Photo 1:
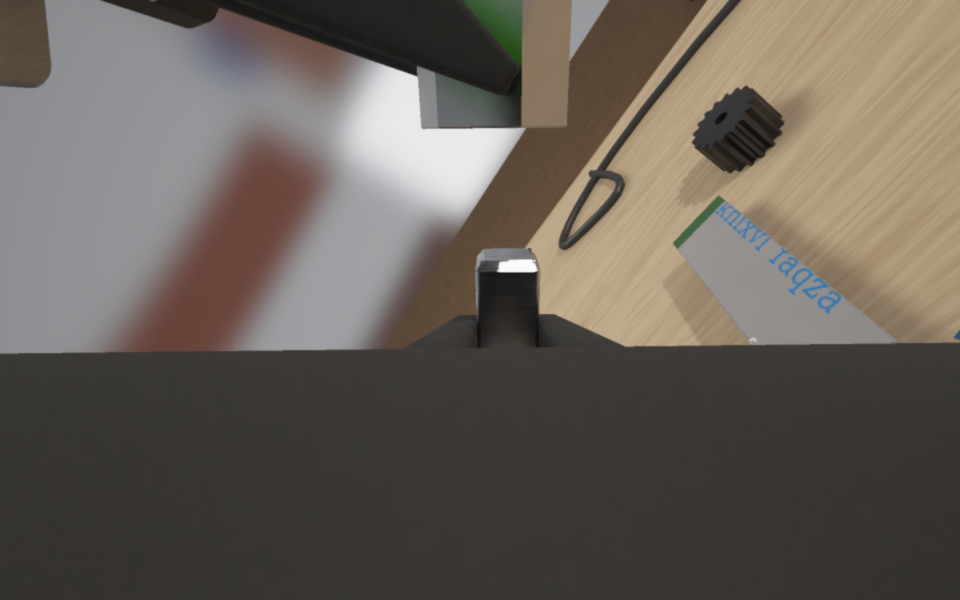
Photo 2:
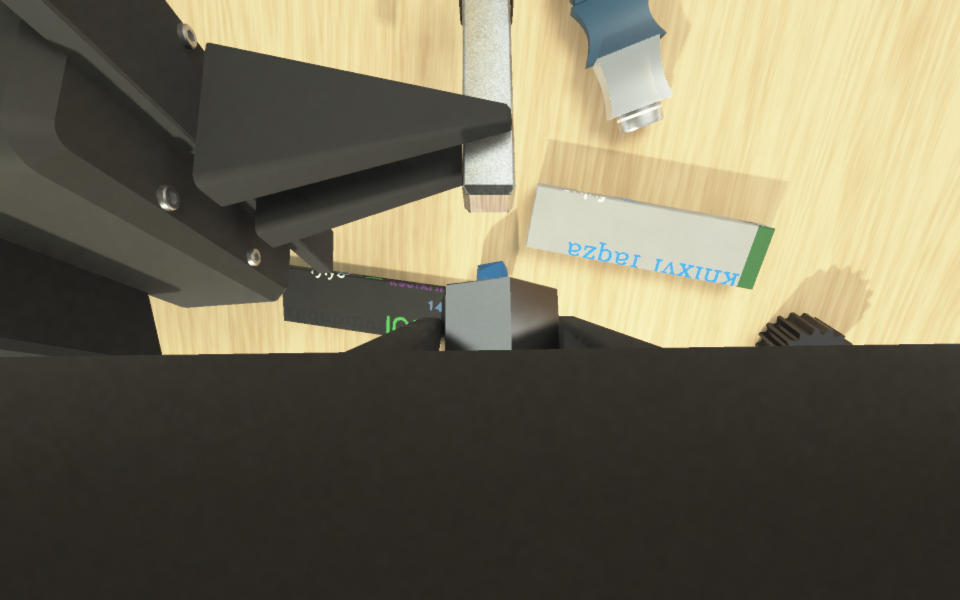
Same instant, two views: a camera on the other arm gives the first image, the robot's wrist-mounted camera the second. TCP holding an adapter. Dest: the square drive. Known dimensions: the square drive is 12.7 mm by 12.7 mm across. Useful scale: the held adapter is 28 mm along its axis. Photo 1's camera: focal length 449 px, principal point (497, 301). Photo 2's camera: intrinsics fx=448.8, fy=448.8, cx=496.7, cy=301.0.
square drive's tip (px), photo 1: (507, 254)
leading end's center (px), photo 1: (491, 128)
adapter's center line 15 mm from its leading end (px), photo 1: (490, 37)
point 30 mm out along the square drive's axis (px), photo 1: (506, 92)
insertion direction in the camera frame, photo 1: [0.01, 0.93, 0.36]
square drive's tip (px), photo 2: (488, 203)
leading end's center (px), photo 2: (496, 294)
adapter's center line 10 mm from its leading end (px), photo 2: (497, 338)
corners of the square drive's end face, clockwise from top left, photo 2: (466, 193), (511, 193), (509, 213), (468, 213)
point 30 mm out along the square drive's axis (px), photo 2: (490, 323)
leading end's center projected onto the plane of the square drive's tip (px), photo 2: (495, 198)
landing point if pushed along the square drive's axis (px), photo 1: (493, 252)
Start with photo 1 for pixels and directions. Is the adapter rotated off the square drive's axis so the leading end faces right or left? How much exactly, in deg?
0 degrees
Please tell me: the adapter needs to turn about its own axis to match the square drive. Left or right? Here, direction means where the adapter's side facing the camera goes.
right
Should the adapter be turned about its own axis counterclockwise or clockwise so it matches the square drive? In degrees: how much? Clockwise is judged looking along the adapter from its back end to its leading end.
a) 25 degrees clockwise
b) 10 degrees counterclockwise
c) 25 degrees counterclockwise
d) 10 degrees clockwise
b
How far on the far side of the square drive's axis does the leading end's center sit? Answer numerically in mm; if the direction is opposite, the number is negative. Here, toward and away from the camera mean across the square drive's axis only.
1.5
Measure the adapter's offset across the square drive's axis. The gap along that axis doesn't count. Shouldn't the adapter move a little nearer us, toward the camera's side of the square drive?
Yes
